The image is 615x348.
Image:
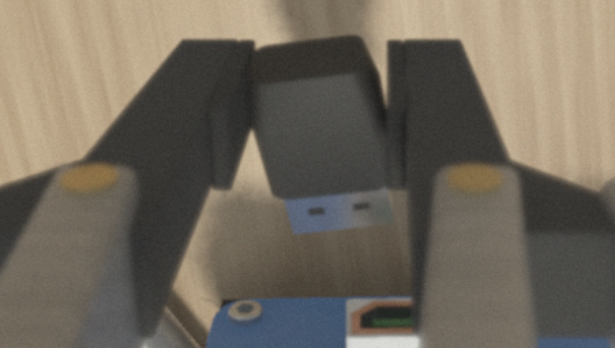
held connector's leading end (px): [344, 217]
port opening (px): [414, 316]
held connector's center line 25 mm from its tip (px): [311, 79]
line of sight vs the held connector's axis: 43.8 degrees
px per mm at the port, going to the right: 7.5
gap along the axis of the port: 0.99 cm
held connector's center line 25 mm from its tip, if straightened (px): [341, 47]
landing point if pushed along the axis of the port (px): [345, 279]
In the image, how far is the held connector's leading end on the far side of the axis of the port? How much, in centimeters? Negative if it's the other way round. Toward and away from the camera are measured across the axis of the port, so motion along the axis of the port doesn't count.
+0.92
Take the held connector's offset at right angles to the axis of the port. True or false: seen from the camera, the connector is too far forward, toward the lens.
False
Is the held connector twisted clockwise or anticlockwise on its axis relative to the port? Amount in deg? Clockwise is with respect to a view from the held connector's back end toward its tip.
clockwise, 1.8 degrees
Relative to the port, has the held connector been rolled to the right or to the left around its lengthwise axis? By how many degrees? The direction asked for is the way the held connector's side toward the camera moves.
left, 1.8 degrees
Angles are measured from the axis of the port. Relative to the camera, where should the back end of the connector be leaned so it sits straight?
Away from the camera
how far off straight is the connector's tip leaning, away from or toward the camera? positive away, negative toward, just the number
+18.6°
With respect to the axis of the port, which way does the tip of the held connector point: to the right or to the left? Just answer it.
right
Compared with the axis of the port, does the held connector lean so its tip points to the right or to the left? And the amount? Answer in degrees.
right, 7.8 degrees
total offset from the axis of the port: 1.33 cm
